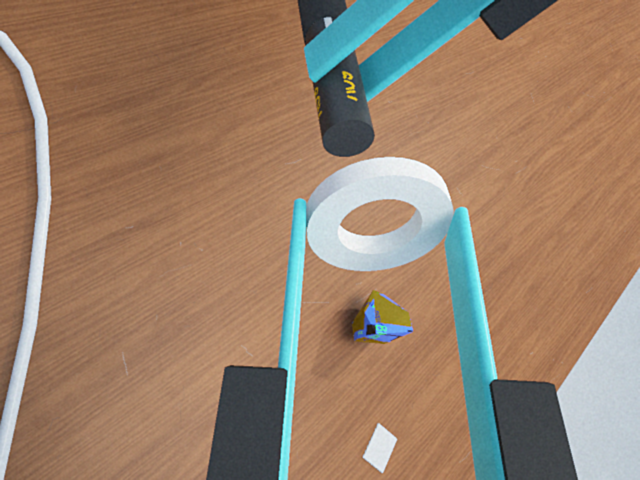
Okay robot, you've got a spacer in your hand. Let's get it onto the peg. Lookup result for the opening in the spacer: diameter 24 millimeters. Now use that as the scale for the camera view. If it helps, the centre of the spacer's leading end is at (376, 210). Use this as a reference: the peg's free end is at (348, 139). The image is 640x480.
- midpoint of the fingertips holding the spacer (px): (377, 222)
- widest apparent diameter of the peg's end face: 53 px
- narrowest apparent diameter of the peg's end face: 36 px
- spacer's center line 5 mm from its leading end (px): (379, 223)
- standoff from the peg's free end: 27.7 mm

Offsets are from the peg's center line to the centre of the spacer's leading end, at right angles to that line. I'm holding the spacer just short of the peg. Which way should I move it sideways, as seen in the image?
Left.

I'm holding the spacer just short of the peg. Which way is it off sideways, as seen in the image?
Right.
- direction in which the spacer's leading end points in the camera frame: [-0.10, -0.78, 0.62]
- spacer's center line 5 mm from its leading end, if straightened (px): (379, 224)
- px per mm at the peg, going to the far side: 2.2
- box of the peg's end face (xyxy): [322, 119, 374, 157]

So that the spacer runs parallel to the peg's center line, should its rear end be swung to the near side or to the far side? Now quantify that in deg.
far side, 5.9 deg

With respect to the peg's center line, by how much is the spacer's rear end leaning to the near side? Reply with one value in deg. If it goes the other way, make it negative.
5.9
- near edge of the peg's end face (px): (344, 120)
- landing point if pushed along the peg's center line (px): (361, 139)
